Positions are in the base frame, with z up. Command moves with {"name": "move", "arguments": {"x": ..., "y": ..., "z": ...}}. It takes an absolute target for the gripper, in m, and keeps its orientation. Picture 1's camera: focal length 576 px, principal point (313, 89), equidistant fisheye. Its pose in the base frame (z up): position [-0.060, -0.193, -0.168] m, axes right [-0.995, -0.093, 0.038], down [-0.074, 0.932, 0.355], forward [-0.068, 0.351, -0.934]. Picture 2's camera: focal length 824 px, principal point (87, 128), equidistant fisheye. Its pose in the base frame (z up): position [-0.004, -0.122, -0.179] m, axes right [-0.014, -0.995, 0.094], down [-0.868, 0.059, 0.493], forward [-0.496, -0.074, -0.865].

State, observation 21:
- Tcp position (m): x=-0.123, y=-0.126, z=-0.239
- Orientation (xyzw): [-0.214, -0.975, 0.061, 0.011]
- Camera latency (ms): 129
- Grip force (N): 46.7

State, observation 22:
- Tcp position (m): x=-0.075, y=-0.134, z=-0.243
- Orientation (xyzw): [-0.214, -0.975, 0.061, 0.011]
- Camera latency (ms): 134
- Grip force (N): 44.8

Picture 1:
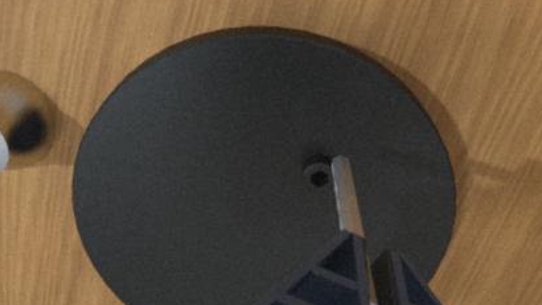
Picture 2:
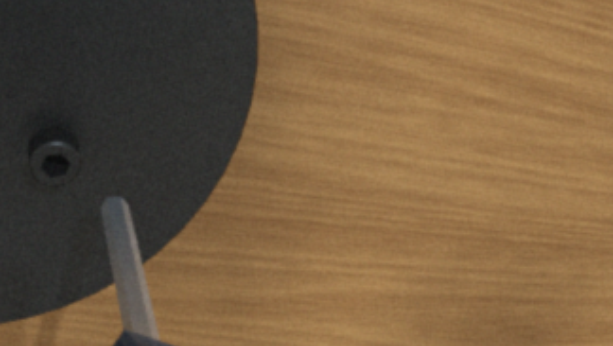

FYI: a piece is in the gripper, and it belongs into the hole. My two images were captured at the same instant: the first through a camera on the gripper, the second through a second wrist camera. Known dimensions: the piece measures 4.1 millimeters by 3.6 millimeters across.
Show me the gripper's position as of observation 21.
x=-0.123, y=-0.126, z=-0.239
